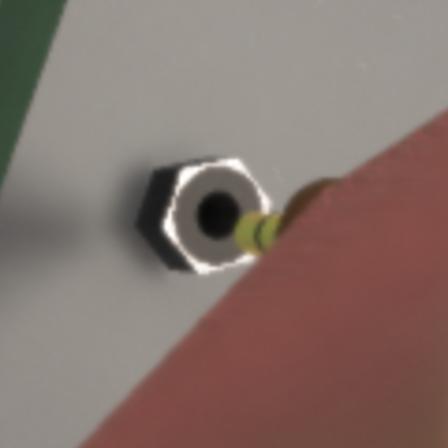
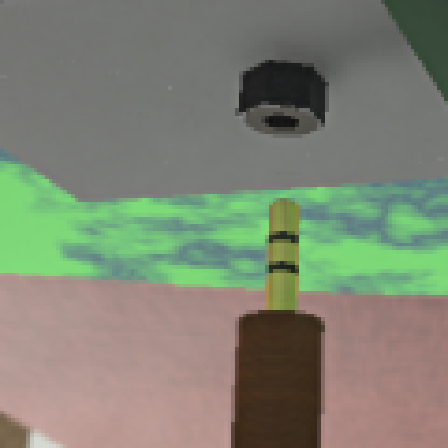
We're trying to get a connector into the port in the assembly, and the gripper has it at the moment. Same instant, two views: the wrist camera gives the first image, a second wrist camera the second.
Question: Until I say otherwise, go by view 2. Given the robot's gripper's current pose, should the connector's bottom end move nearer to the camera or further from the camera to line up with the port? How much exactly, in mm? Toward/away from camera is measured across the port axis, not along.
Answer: further, 2.8 mm
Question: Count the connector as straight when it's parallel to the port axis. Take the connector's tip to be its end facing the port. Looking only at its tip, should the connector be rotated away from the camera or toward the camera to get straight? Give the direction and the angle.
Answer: Toward the camera, 3°
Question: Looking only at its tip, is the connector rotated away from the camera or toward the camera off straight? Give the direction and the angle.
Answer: Away from the camera, 3°
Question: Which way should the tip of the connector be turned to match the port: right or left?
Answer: Right
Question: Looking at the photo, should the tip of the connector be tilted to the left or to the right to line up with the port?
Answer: To the right.
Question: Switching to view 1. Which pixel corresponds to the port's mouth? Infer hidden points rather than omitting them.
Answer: (218, 215)
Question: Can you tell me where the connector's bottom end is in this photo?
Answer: (252, 233)
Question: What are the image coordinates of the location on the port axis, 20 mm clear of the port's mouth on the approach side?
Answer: (339, 221)
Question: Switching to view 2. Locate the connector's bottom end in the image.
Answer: (284, 202)
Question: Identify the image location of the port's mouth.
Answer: (281, 121)
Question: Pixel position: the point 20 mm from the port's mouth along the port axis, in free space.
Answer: (265, 284)
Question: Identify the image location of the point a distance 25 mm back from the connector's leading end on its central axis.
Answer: (277, 421)
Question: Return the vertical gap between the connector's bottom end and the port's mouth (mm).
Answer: 11.1 mm
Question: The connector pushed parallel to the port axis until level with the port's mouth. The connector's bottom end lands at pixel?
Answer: (292, 112)
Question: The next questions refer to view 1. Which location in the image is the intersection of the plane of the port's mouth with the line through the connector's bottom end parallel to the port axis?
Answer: (188, 229)
